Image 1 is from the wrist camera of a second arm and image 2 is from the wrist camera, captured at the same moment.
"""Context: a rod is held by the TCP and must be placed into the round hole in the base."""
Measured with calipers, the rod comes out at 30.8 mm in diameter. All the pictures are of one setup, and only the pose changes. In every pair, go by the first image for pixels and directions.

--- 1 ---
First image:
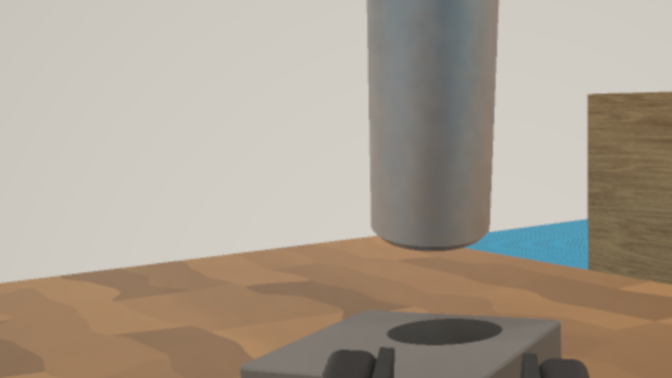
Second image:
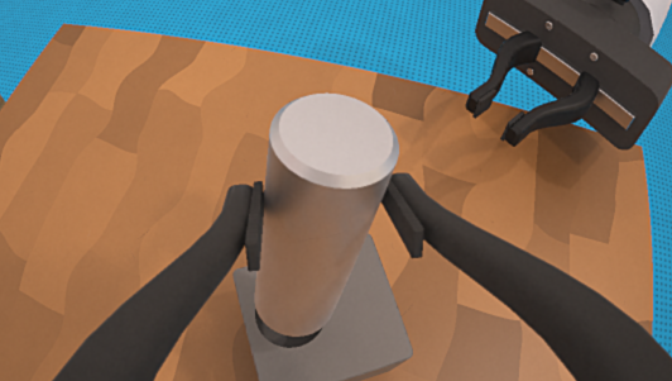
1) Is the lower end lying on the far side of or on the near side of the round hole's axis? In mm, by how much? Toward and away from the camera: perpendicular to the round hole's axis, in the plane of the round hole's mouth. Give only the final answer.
Near side, 1 mm
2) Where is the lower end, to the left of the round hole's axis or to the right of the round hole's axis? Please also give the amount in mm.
Left, 3 mm
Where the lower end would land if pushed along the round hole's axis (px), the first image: (435, 332)
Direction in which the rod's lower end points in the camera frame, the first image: [-0.03, 0.88, 0.48]
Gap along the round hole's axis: 27 mm

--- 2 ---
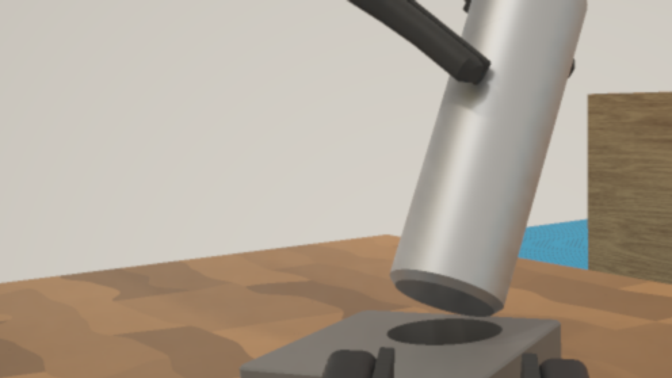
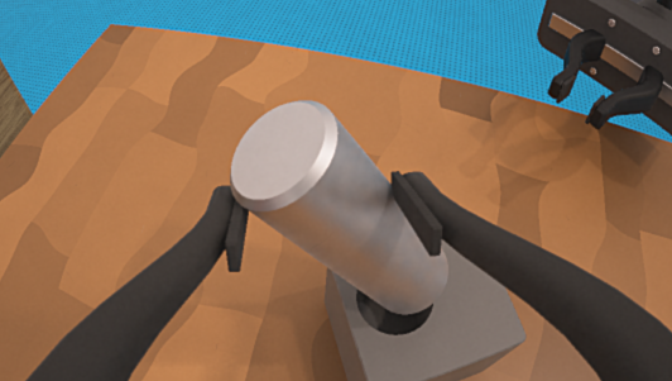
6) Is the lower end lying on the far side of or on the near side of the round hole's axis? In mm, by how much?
Near side, 7 mm
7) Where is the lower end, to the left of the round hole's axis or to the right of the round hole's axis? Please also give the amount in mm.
0 mm
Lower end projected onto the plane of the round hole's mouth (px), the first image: (446, 336)
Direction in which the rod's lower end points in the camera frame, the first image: [-0.27, 0.95, -0.16]
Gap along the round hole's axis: 10 mm

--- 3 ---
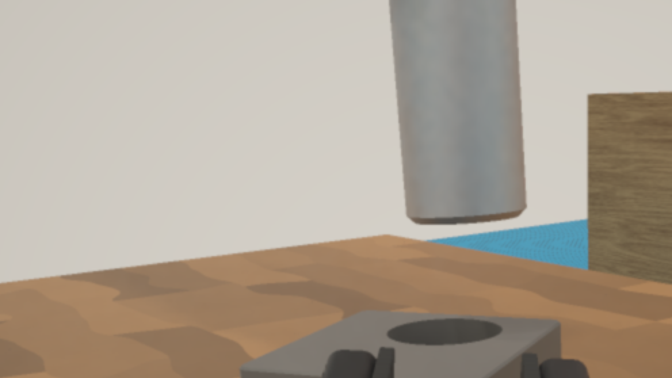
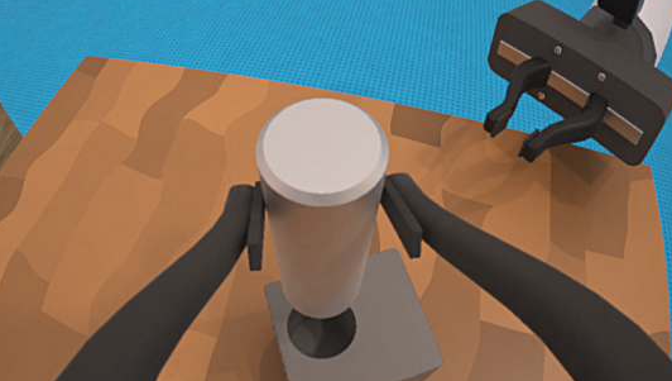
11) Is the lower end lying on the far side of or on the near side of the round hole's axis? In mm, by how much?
Near side, 5 mm
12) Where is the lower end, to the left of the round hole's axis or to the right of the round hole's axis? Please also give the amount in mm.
Right, 7 mm
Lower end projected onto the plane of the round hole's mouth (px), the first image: (471, 334)
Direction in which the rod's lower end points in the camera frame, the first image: [0.07, 0.97, 0.25]
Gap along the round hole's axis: 30 mm

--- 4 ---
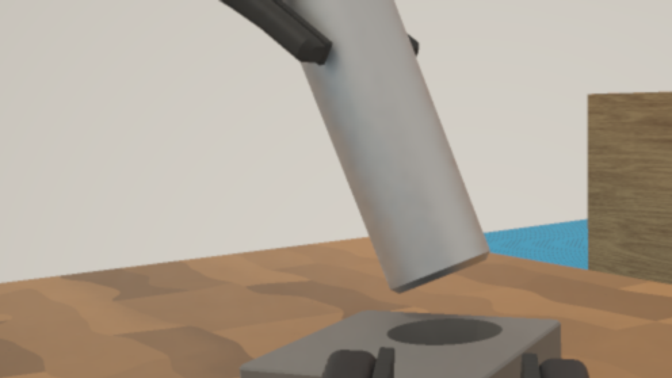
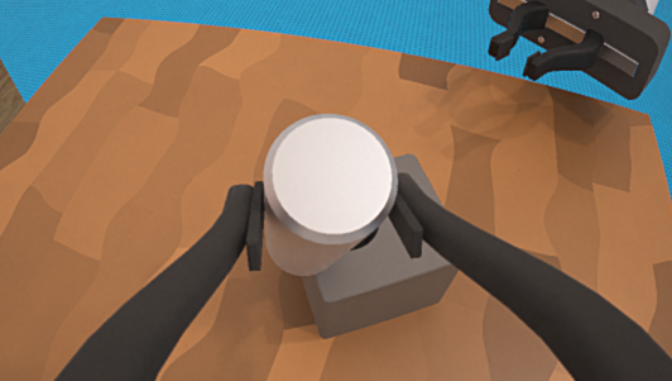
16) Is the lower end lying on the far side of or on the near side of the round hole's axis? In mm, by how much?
Far side, 24 mm
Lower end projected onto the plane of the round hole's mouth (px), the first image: (444, 312)
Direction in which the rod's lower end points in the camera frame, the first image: [0.36, 0.92, 0.12]
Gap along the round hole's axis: 10 mm

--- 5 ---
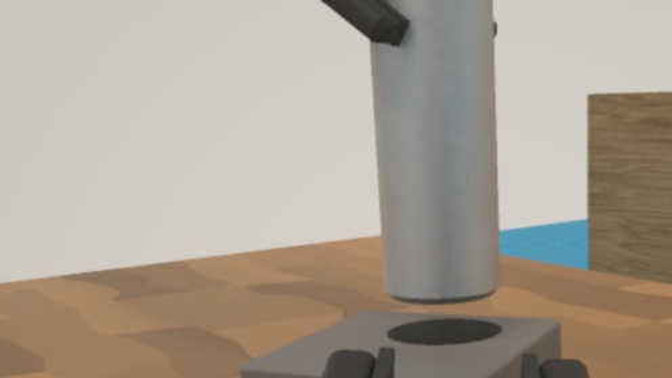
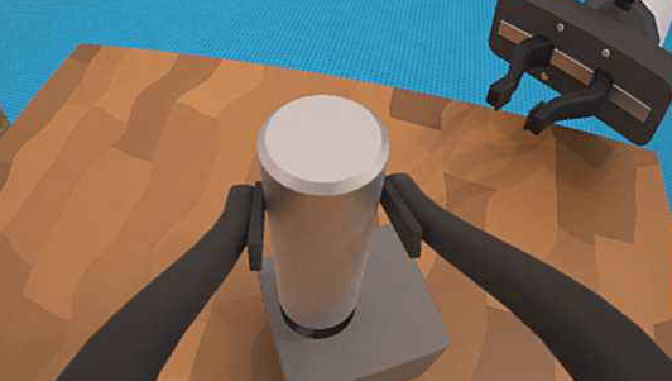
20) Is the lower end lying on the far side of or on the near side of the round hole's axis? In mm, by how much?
0 mm
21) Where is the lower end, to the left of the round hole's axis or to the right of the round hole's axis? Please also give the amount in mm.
0 mm
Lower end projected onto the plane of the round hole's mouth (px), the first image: (444, 331)
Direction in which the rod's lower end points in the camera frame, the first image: [0.04, 0.96, 0.28]
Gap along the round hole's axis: 10 mm
